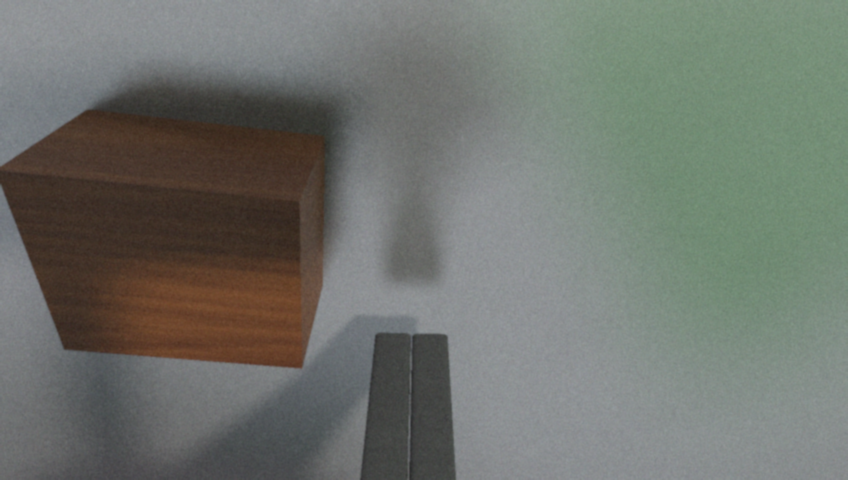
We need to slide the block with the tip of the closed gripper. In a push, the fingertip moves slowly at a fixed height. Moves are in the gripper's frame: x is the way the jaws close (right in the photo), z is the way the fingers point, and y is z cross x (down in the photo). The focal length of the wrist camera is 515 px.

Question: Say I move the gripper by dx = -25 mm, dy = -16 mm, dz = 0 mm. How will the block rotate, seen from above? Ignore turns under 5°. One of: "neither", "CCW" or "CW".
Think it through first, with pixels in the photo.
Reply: The push goes from (411, 350) to (283, 288).
In the photo, it goes mostly left.
The center of mass is at (196, 241). Projected to the push's height, it's at (192, 247).
The push's line passes through the center of mass.
Pushing left, through the center of mass, slides it with almost no turn.
Answer: neither

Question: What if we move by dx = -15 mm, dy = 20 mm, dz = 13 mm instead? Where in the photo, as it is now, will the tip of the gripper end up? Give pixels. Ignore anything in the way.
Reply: (354, 367)
